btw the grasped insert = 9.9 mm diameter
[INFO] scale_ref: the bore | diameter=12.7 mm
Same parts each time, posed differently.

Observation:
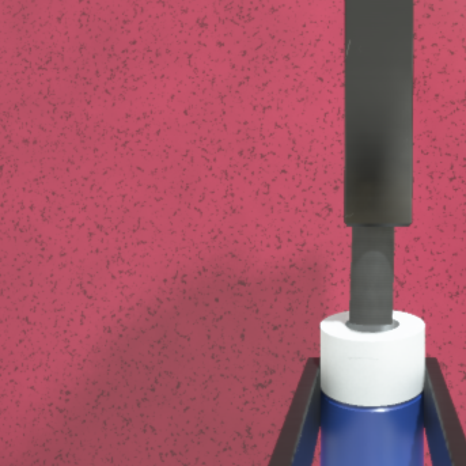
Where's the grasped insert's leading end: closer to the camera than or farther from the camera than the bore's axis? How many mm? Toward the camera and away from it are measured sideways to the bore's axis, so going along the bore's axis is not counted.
Closer, 3.5 mm

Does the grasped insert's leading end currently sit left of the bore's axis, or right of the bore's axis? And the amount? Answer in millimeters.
Left, 0.4 mm

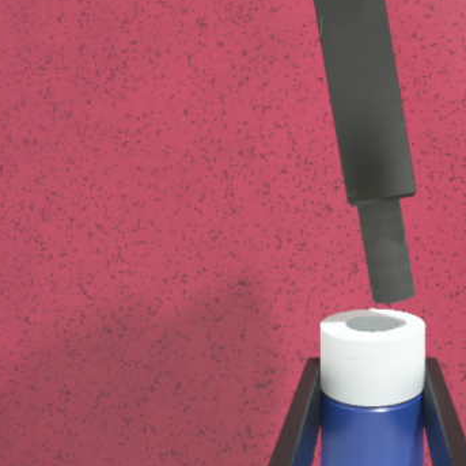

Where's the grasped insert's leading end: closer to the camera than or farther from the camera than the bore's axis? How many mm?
Closer, 1.7 mm

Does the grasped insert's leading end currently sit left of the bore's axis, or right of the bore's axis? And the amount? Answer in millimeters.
Right, 4.9 mm

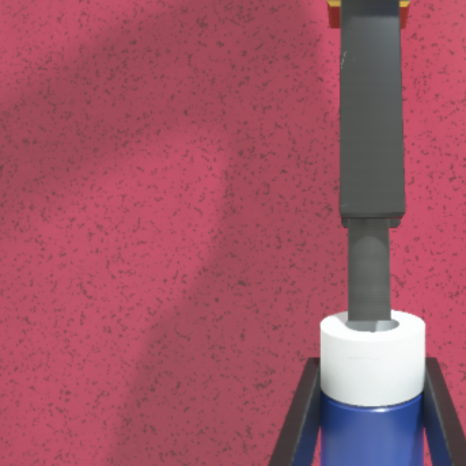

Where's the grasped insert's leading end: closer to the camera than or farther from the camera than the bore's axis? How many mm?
Closer, 2.5 mm

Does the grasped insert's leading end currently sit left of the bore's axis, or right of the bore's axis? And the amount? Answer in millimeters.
Left, 0.7 mm

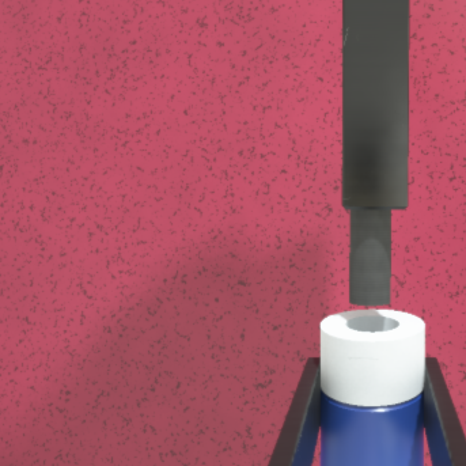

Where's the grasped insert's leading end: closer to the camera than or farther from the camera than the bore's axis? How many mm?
Farther, 2.5 mm

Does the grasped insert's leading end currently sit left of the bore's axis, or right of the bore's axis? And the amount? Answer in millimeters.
Left, 0.7 mm

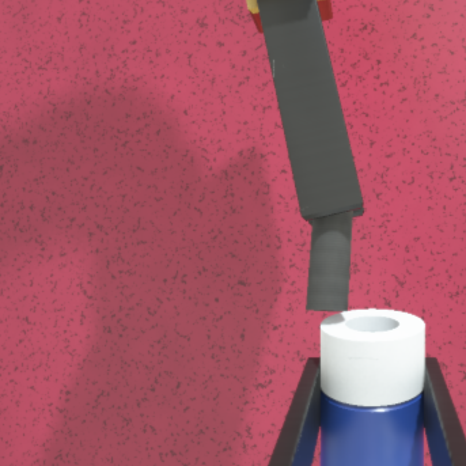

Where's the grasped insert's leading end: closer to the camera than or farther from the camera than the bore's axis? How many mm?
Farther, 2.3 mm

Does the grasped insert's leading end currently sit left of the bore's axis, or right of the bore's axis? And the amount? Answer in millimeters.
Left, 10.7 mm

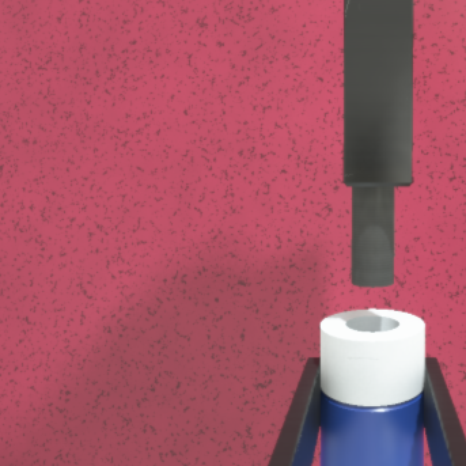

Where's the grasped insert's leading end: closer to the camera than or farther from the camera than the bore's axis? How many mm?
0.0 mm

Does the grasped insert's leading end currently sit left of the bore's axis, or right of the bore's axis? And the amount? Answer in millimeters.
0.0 mm

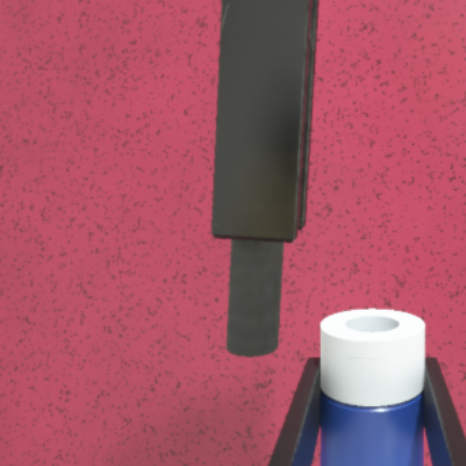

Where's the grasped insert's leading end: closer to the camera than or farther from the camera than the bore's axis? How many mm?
Closer, 15.1 mm

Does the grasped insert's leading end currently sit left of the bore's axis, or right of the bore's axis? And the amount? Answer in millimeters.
Left, 25.2 mm

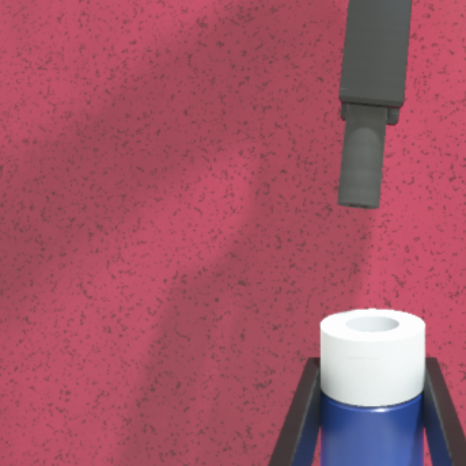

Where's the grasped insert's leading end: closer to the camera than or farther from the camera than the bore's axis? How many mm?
Farther, 1.4 mm

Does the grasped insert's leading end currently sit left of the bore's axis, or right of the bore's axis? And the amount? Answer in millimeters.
Left, 3.5 mm
